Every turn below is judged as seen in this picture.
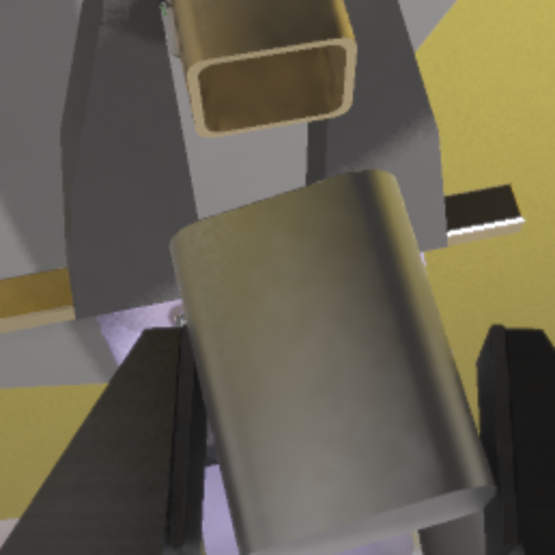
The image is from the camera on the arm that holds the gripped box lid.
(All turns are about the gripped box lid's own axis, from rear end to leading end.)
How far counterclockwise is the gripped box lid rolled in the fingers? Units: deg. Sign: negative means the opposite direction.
9

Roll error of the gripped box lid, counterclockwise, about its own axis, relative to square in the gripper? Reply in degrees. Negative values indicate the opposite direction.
9
